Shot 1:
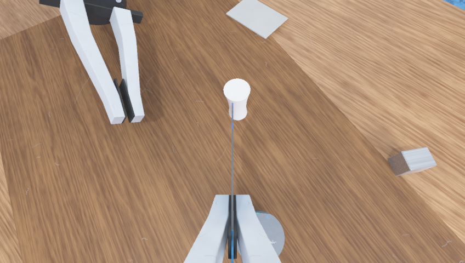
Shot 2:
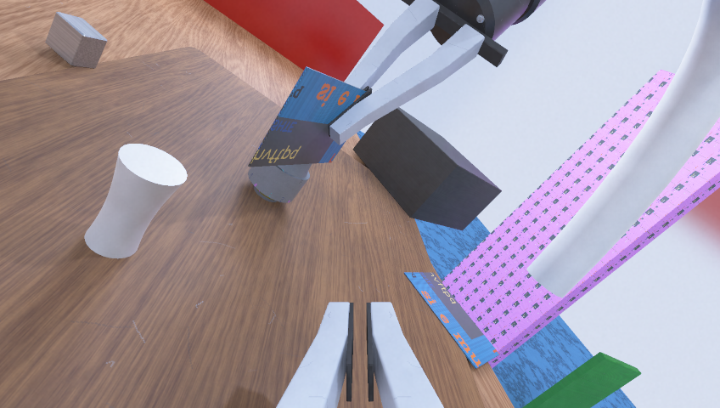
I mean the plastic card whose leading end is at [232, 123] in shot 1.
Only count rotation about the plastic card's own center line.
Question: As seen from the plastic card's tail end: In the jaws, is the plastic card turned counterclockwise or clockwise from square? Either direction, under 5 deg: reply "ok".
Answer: ok

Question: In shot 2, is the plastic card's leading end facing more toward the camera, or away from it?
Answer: toward
